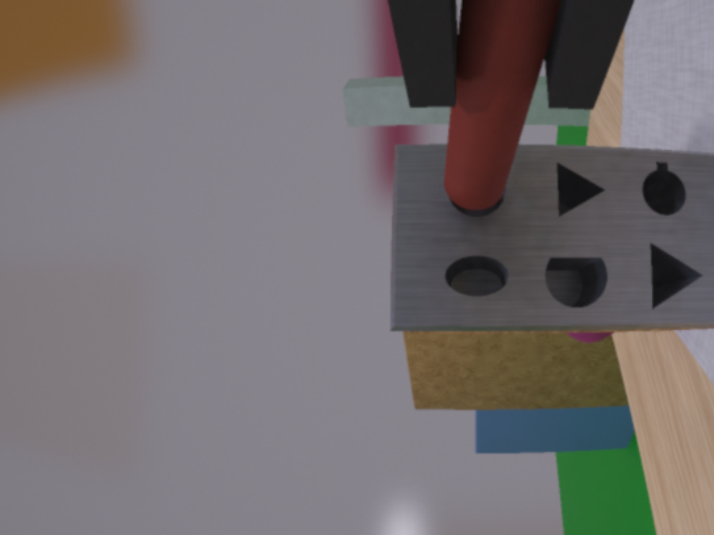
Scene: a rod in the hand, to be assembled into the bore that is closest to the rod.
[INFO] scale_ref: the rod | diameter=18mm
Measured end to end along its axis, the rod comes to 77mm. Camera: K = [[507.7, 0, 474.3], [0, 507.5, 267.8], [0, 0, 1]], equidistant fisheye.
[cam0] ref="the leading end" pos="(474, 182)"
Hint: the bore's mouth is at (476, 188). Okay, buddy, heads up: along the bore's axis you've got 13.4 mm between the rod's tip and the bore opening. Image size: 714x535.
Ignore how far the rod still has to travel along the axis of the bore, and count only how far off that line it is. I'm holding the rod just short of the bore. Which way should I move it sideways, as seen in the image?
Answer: Right.
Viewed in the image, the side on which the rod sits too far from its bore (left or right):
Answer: Left
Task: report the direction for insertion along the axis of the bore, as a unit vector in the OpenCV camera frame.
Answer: [0.00, 0.11, 0.99]
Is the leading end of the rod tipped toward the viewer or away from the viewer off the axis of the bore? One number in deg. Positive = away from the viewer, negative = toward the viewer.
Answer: -15
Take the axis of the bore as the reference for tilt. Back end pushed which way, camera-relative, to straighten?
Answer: Toward the camera.
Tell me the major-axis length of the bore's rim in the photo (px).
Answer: 58
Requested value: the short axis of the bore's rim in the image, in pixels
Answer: 56
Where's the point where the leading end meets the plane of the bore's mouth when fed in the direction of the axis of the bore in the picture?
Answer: (474, 194)
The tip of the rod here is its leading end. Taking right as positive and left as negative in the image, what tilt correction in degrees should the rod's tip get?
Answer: 6°
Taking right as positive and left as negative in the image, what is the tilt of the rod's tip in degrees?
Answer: -6°
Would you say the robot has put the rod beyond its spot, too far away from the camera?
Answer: No
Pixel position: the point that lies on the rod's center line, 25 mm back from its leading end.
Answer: (484, 132)
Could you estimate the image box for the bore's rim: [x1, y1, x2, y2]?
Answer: [447, 161, 505, 216]
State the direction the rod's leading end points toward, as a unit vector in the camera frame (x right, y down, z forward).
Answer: [-0.10, 0.36, 0.93]
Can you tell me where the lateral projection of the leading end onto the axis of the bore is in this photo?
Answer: (476, 176)
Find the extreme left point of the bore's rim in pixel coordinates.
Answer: (447, 188)
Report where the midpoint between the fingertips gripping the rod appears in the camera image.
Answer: (500, 70)
